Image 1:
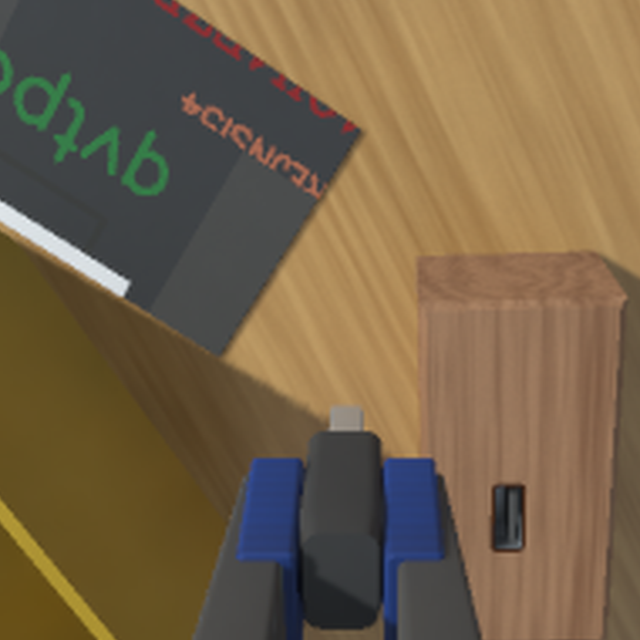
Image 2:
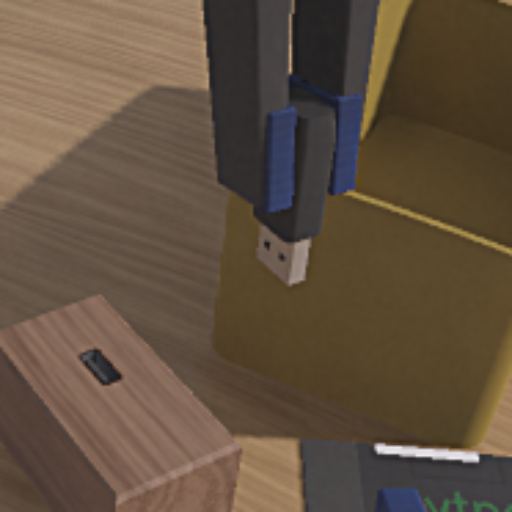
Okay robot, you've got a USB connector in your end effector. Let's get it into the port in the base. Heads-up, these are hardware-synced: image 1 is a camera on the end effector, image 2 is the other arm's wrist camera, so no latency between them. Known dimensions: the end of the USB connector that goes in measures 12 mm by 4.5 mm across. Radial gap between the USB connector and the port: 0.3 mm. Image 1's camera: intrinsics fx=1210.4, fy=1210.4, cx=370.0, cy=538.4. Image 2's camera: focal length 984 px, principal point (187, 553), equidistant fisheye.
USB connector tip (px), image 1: (347, 445)
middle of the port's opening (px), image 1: (508, 518)
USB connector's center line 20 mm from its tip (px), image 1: (344, 503)
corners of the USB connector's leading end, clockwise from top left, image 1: (331, 405), (362, 405), (363, 483), (332, 483)
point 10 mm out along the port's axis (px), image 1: (512, 541)
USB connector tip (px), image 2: (280, 269)
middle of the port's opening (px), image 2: (100, 366)
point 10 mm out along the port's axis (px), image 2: (100, 337)
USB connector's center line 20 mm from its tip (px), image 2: (290, 193)
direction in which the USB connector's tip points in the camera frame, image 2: [-0.05, 0.60, 0.80]
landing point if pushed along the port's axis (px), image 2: (256, 404)
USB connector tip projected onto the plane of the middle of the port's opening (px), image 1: (356, 358)
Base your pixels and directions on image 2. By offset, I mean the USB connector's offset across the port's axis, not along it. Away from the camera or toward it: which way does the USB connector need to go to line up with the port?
away
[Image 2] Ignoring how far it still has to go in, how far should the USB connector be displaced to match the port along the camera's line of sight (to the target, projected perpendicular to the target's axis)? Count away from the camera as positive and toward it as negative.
+8.7 mm
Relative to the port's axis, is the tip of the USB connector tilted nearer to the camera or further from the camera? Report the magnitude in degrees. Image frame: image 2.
0.0 degrees
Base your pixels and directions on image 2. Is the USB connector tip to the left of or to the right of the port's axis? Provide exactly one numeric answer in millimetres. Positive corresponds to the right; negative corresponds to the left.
40.3
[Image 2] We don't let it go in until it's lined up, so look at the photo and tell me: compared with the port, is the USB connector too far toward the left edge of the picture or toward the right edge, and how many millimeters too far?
Toward the right edge, 40.3 mm
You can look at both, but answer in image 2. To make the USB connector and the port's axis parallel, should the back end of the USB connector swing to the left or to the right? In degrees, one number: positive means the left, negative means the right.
-1.5
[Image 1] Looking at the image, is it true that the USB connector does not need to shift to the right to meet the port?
No
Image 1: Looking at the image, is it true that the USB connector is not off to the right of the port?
Yes
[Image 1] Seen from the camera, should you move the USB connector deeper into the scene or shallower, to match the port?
Deeper
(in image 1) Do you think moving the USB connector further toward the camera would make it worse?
Yes
